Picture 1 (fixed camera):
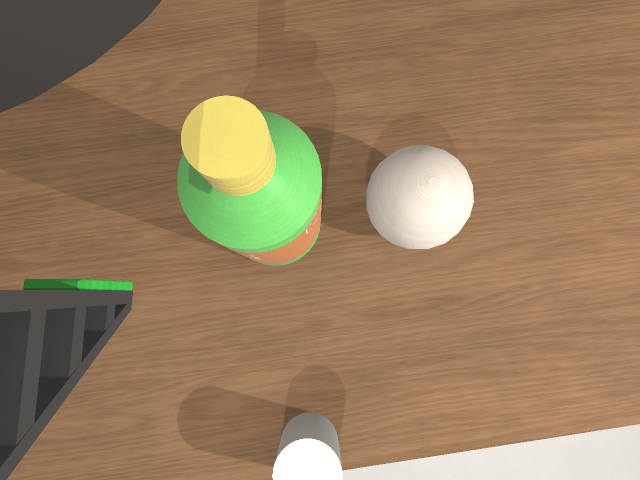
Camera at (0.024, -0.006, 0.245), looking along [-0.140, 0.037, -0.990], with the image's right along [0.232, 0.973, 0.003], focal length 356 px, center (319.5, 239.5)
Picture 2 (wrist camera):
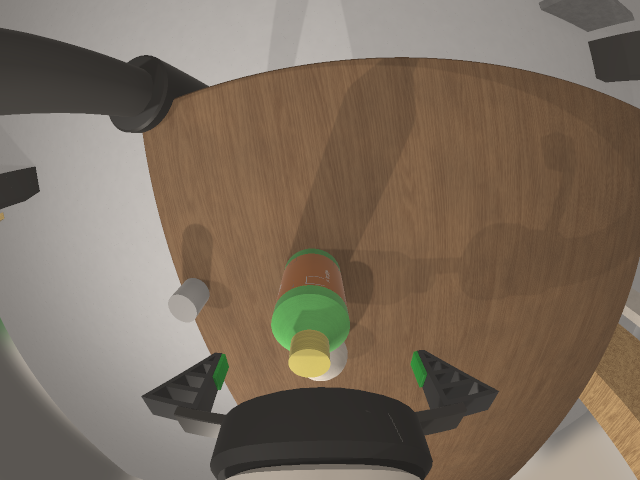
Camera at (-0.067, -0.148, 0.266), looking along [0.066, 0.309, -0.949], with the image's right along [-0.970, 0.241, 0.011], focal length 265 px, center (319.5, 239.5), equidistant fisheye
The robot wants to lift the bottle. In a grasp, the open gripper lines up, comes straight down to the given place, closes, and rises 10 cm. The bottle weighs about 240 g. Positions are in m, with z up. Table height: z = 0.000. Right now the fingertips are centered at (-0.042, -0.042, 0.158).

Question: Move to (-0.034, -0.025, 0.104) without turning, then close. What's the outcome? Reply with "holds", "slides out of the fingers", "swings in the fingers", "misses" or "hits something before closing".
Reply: holds
